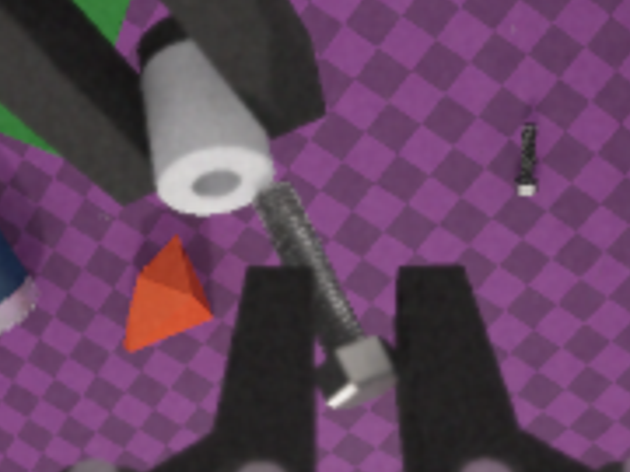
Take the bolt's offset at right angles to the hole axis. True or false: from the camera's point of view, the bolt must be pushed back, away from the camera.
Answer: False
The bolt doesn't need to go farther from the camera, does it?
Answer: No, it doesn't.
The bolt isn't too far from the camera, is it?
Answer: Yes, it is.
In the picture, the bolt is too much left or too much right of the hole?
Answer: Too much right
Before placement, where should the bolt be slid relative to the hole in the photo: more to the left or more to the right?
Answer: It should be slid more to the left.
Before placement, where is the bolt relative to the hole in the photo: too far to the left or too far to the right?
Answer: It's too far to the right.
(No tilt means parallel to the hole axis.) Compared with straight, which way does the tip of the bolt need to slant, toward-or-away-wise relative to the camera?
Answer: Away from the camera
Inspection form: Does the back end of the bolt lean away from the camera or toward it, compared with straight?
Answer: The back end leans 6° away from the camera.
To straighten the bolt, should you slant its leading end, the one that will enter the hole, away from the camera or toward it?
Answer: away
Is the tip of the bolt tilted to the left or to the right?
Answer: The tip is tilted to the left.
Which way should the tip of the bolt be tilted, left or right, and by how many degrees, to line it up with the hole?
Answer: Right, 12 degrees
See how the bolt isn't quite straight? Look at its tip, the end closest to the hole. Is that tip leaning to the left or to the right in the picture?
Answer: Left
